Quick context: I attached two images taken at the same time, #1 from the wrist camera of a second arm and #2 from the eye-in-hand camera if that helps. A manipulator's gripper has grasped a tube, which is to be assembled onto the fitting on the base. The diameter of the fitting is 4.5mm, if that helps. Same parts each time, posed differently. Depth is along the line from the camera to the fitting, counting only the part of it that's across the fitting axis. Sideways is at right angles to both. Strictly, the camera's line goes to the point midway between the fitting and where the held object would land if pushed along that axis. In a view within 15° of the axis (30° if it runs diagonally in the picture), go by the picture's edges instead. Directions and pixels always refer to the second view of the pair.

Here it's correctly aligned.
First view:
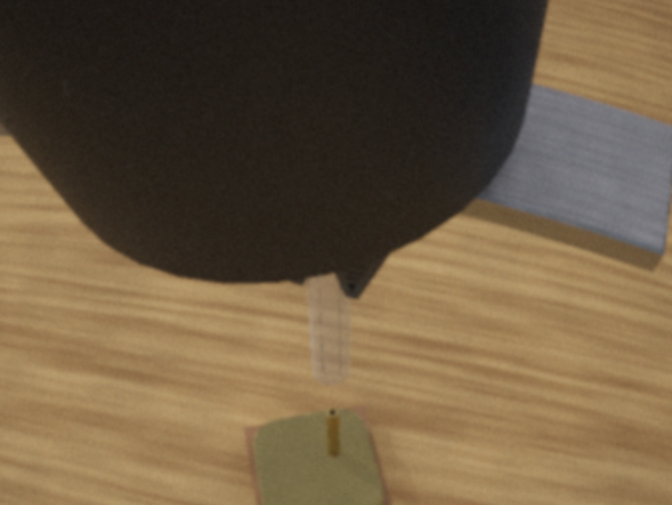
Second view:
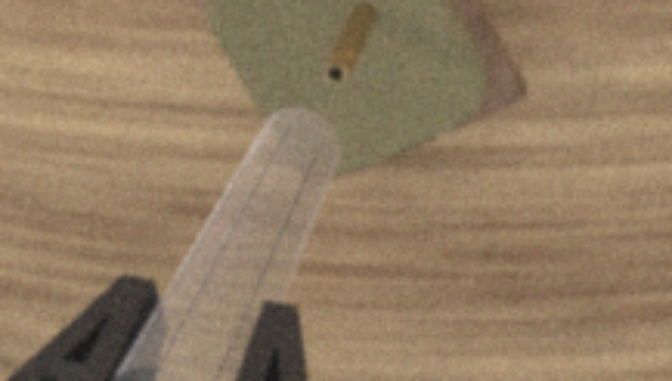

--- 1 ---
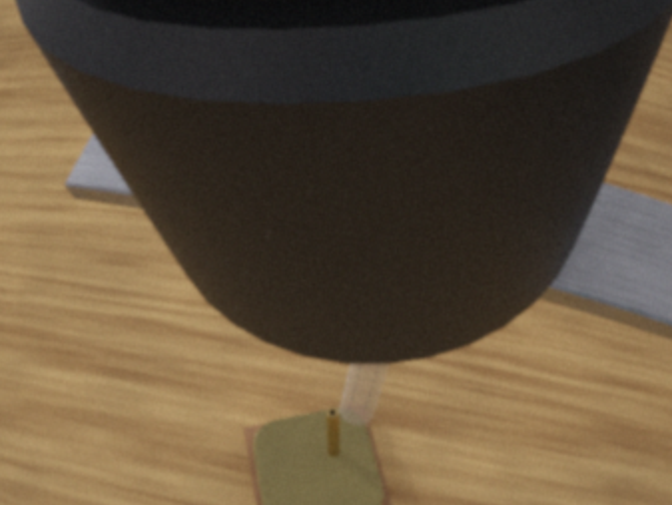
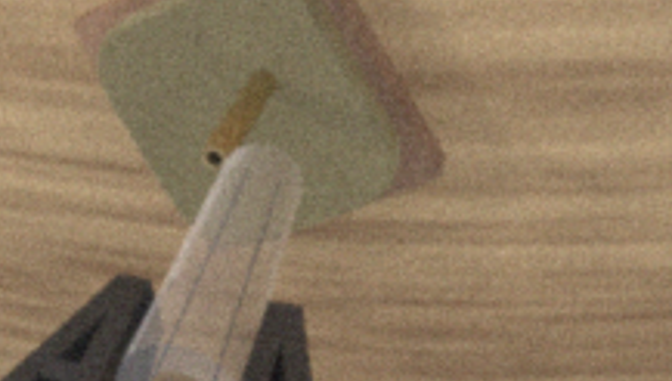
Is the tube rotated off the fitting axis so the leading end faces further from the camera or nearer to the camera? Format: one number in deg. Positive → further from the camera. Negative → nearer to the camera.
+11
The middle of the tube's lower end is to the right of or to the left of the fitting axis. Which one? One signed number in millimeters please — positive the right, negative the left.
+6.6
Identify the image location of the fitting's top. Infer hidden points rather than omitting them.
(214, 158)
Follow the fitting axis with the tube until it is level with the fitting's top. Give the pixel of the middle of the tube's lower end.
(269, 165)

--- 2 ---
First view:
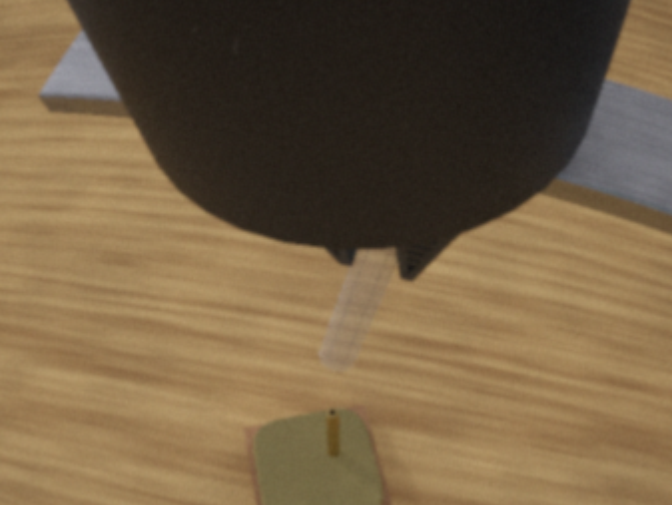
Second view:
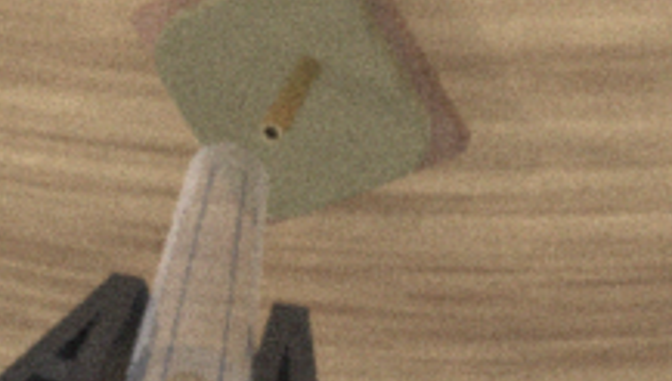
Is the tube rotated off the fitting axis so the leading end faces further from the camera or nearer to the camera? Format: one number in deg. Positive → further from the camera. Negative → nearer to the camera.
+14
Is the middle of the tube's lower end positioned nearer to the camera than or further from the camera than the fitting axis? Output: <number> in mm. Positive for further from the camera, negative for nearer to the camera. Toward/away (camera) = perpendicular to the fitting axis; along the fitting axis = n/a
-4.0
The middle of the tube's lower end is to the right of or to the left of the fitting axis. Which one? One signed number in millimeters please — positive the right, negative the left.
-2.0
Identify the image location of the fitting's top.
(271, 133)
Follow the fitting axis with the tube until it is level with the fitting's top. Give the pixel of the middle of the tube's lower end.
(271, 106)

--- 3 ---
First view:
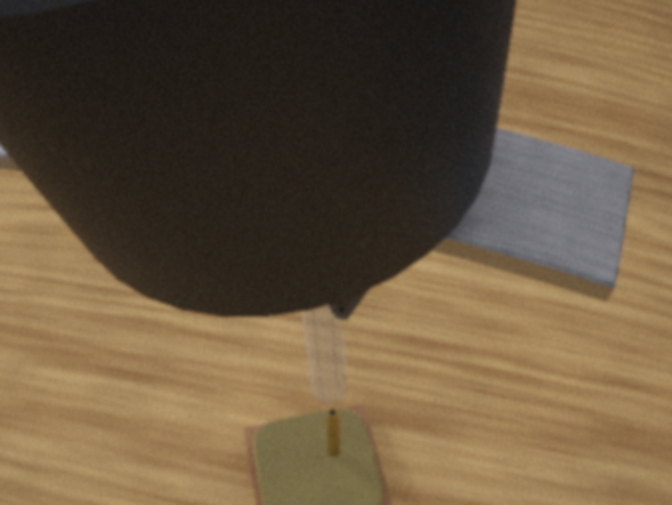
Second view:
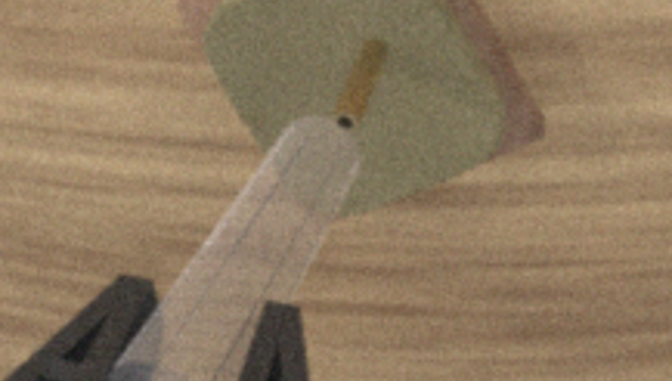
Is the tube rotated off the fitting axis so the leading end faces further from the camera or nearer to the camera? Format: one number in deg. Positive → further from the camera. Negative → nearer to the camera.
+1
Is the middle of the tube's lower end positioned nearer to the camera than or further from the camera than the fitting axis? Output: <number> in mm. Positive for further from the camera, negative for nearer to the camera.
-0.7
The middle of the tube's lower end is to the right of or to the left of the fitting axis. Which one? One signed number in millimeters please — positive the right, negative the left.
-1.4
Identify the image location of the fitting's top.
(344, 123)
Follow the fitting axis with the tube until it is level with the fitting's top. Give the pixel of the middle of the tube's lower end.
(336, 115)

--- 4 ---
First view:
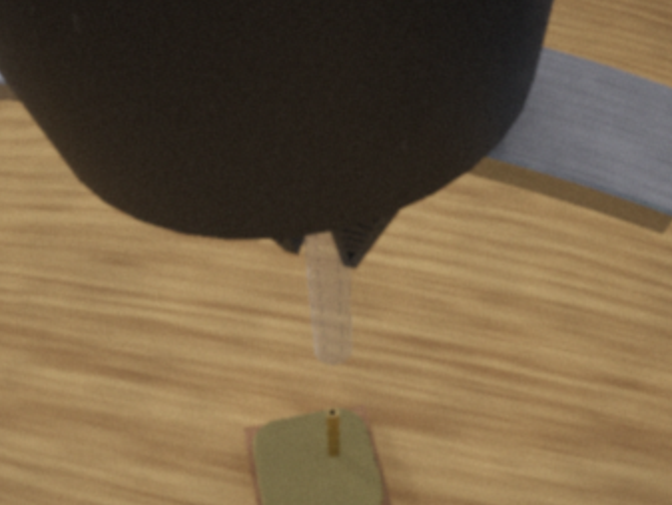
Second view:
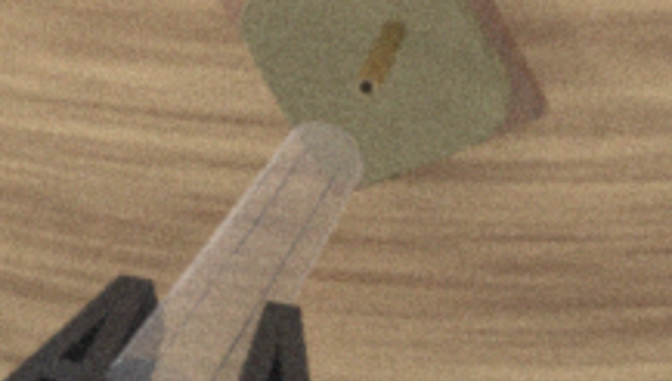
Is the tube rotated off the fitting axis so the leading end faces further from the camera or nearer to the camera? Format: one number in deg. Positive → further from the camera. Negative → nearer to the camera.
+1
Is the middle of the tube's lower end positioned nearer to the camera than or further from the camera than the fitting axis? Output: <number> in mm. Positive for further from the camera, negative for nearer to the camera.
-2.1
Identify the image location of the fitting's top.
(366, 87)
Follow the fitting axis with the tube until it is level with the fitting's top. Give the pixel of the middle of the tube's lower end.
(366, 74)

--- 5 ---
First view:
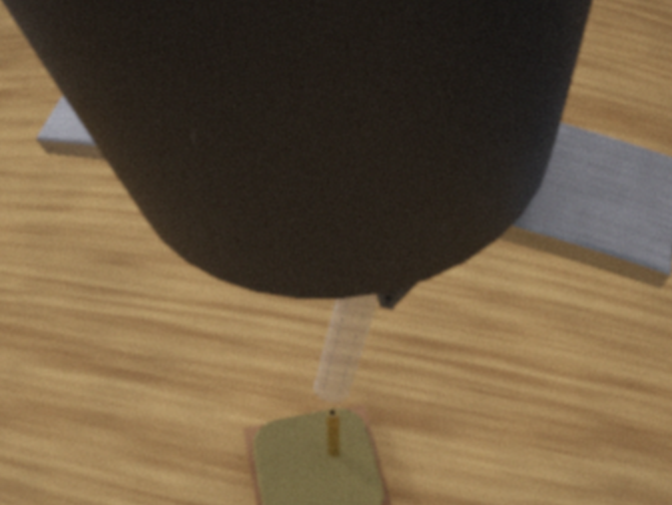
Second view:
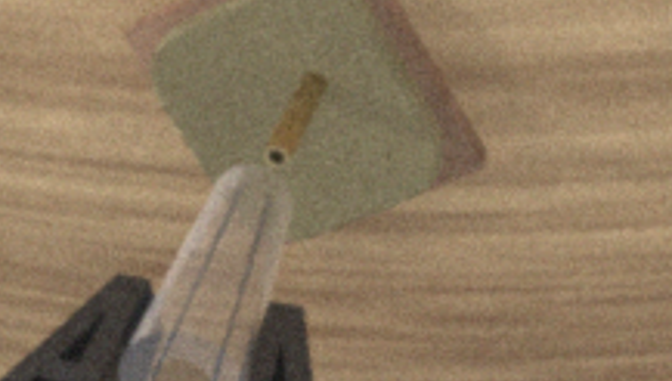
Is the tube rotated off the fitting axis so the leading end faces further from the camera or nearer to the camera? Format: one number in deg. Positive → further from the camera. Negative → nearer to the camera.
+16
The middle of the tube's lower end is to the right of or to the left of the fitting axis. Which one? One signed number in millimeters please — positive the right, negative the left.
-0.2
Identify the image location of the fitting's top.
(276, 157)
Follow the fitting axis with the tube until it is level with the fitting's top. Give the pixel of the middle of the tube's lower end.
(275, 157)
